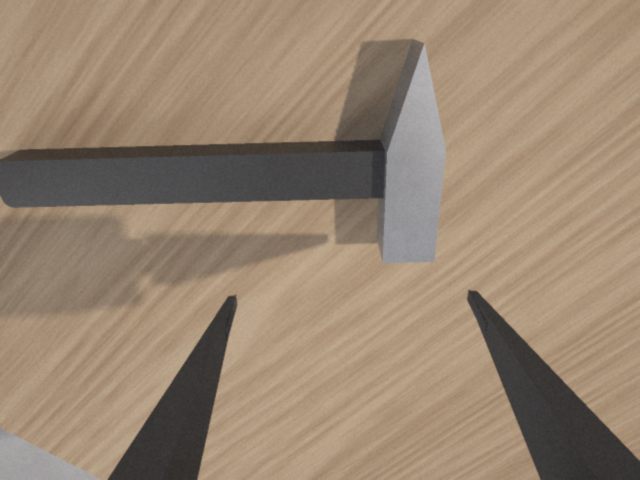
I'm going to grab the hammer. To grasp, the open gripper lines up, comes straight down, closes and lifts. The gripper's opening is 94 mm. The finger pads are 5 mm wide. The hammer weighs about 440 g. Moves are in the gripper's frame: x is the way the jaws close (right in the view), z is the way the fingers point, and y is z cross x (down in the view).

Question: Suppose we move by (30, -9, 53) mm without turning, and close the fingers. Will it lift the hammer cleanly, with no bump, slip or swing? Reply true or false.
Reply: true

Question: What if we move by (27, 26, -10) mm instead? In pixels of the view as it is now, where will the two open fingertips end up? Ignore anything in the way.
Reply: (304, 364) and (532, 360)

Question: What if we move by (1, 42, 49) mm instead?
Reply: (262, 310) and (434, 307)

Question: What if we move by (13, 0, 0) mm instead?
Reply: (269, 298) and (499, 294)

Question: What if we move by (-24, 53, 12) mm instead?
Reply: (203, 374) and (396, 371)
